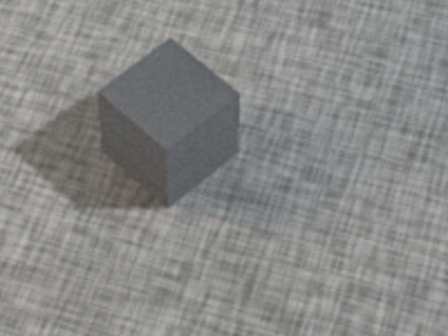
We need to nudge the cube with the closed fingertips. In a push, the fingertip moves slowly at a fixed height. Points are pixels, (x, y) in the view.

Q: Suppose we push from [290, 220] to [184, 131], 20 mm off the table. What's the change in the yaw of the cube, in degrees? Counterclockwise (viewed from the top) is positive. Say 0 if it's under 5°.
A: 0
